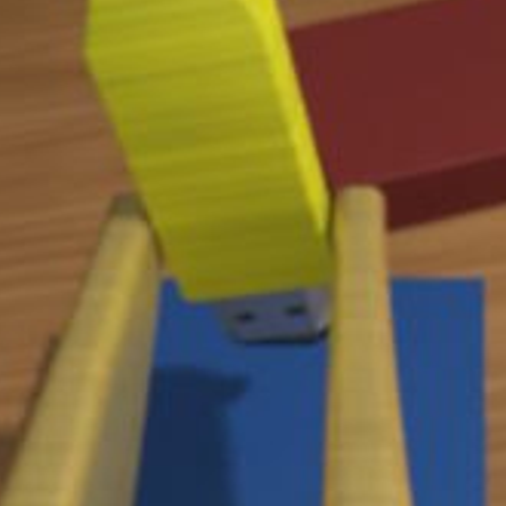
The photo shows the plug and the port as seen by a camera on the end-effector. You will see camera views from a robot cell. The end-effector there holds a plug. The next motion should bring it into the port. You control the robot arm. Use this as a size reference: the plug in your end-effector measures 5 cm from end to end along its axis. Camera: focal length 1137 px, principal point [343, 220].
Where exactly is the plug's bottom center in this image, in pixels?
[280, 325]

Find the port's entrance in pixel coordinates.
[277, 332]

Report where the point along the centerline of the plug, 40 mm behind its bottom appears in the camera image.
[188, 55]

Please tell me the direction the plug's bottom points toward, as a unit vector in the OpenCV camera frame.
[0.20, 0.74, 0.64]

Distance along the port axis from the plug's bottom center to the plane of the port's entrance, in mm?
12.4 mm

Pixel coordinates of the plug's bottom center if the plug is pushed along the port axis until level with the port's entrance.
[292, 386]

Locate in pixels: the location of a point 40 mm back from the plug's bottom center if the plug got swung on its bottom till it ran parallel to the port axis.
[229, 62]

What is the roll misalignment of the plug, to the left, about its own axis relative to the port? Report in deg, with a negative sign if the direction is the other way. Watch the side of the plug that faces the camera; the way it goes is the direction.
-3.9

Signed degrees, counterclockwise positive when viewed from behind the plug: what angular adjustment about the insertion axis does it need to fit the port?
-3.9

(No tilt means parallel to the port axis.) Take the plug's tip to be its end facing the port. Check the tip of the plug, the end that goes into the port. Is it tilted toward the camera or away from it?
Toward the camera

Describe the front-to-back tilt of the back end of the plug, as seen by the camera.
Leaning away from the camera

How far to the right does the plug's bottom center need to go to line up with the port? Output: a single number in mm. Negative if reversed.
-0.5

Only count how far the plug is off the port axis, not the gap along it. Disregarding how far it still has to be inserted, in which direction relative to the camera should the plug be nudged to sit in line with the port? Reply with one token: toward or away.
away
